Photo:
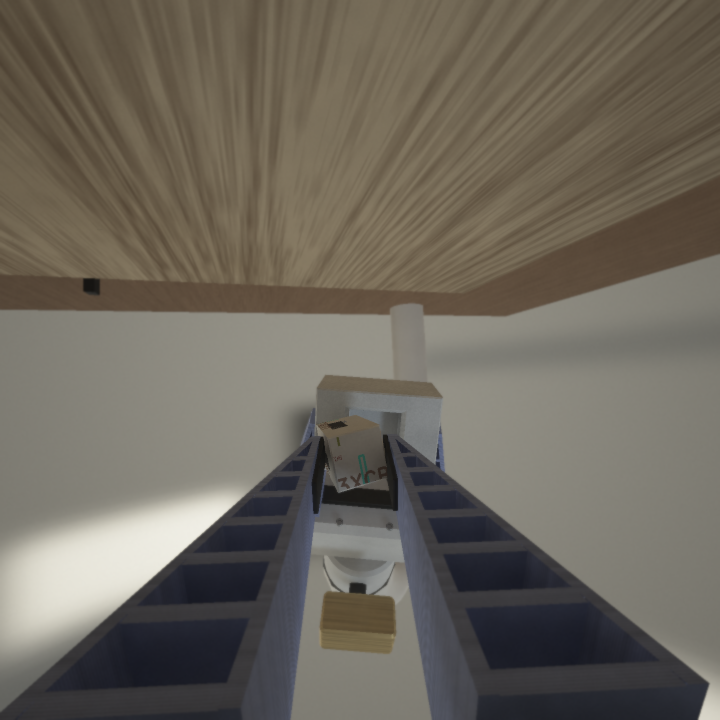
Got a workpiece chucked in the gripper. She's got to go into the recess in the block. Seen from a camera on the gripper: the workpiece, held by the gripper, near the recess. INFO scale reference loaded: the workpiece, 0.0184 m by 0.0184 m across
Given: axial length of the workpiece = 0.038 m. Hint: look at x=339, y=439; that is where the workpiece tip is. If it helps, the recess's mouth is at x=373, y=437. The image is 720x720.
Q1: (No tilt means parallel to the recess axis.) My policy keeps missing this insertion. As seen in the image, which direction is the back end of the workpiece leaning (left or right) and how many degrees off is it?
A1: Right, 14 degrees
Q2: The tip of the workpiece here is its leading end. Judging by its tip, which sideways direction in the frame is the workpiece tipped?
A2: Left
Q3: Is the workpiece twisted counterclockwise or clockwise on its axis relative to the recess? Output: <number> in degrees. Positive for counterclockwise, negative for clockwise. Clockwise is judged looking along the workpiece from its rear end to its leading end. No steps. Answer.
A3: 14
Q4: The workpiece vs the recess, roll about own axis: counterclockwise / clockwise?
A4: Counterclockwise
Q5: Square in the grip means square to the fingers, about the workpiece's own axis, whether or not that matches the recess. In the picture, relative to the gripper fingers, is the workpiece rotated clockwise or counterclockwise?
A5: It's rotated counterclockwise.
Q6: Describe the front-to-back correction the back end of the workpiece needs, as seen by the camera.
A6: Leaning away from the camera
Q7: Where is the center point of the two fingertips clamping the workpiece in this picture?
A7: x=354, y=447
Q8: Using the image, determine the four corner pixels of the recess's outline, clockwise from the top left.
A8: x=349, y=410, x=401, y=414, x=397, y=463, x=345, y=459
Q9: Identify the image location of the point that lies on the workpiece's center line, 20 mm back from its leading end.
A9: x=348, y=447
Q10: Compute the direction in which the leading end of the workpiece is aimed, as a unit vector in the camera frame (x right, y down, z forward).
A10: [-0.24, 0.08, 0.97]
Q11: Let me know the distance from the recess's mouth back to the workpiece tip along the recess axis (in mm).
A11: 6
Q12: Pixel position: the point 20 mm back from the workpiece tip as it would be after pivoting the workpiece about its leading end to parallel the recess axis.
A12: x=334, y=460
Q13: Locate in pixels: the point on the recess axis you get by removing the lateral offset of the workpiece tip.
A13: x=373, y=442
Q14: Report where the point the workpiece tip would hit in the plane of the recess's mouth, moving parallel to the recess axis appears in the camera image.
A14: x=341, y=434
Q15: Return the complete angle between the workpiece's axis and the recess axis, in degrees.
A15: 21
